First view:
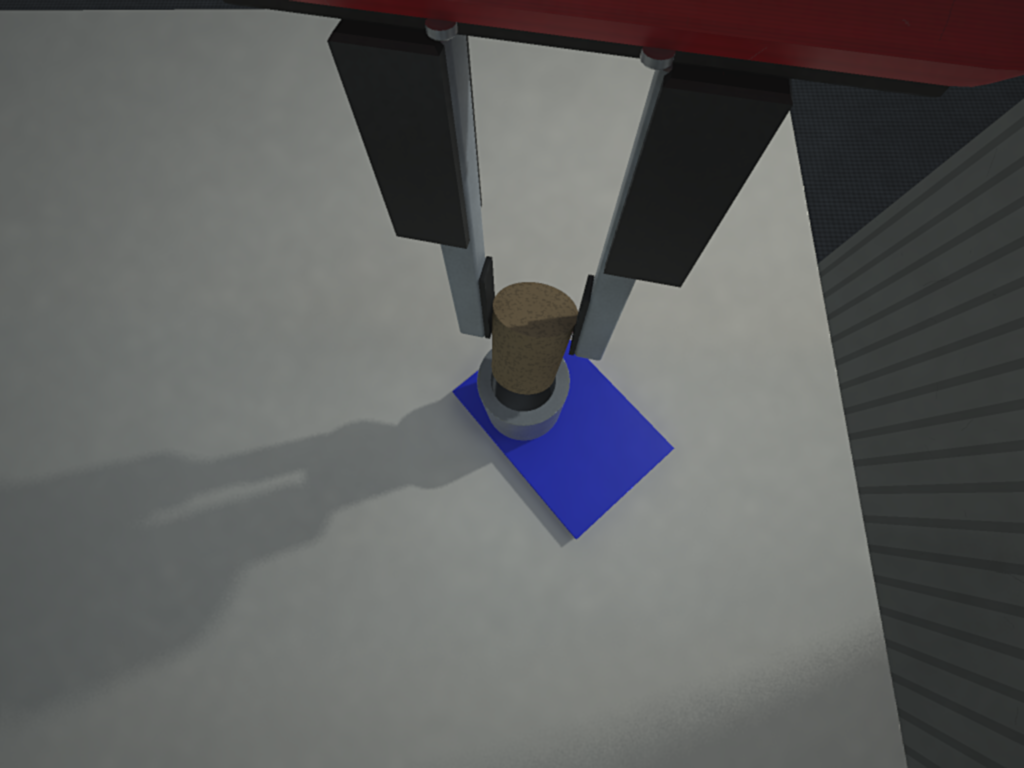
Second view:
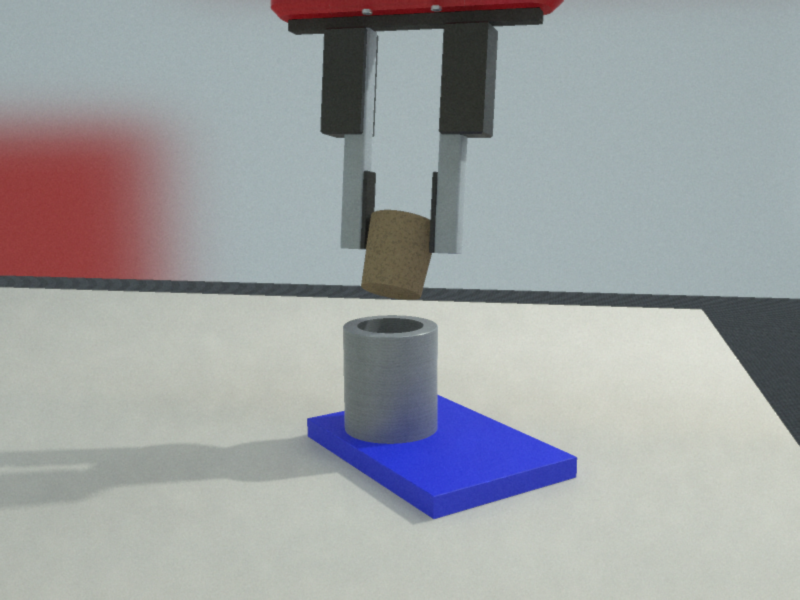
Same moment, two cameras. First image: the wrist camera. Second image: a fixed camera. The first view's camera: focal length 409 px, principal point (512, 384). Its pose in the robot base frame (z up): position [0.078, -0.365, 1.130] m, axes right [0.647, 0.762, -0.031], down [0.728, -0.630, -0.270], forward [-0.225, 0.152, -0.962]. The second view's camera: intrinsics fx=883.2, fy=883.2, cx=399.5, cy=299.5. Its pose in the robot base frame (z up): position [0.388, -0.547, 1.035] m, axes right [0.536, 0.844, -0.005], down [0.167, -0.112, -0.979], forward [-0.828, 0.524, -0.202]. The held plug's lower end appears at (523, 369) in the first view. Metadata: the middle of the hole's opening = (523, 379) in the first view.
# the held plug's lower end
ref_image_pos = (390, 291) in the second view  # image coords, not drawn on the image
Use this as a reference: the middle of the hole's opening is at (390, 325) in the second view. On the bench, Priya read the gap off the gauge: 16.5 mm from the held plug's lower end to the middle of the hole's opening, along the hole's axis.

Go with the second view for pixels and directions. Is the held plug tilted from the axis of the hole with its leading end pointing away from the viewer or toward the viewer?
Toward
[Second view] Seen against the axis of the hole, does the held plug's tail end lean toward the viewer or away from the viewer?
Away
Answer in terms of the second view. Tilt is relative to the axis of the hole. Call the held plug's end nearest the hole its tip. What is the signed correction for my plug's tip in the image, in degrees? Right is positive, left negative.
11°
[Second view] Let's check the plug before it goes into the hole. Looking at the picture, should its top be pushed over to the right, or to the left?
Left
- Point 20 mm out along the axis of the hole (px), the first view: (523, 367)
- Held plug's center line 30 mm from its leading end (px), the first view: (533, 318)
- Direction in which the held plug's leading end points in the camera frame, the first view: [-0.11, 0.64, 0.76]
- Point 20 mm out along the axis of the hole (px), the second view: (390, 284)
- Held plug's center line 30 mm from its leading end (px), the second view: (402, 232)
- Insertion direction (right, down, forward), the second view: [0.01, 0.98, 0.20]
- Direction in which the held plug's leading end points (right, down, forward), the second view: [-0.19, 0.96, -0.20]
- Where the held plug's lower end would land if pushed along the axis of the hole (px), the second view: (391, 325)
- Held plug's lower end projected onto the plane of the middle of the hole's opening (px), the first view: (523, 379)
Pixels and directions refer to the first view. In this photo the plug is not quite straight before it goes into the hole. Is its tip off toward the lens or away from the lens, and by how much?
Toward the lens, 25°
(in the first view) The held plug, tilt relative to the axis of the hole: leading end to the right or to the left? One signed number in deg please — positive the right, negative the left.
-8
